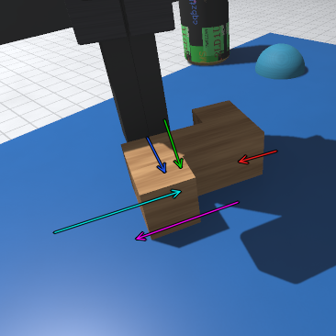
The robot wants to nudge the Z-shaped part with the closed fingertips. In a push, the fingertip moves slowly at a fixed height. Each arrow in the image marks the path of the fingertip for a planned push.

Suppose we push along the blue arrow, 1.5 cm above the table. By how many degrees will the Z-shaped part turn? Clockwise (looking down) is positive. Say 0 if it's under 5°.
-27
